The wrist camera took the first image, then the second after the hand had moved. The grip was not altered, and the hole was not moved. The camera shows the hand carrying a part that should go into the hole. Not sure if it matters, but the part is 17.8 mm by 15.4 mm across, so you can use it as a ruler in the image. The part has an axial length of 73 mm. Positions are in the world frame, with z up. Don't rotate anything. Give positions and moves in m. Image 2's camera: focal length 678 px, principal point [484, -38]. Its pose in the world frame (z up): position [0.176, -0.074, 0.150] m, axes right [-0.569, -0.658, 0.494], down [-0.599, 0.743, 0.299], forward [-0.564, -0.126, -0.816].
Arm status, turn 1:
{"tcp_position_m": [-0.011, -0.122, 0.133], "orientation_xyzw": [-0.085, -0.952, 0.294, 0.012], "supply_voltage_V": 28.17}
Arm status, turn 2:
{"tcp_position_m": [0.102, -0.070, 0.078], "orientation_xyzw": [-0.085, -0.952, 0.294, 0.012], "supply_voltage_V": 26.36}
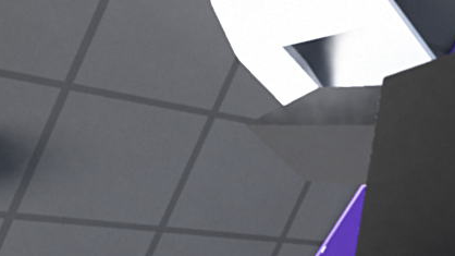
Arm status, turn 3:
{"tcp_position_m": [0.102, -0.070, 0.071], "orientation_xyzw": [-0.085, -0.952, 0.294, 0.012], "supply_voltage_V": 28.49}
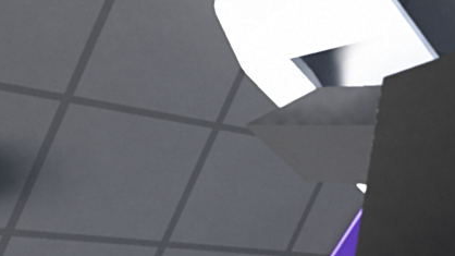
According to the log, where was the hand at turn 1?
[-0.011, -0.122, 0.133]

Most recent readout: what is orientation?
[-0.085, -0.952, 0.294, 0.012]
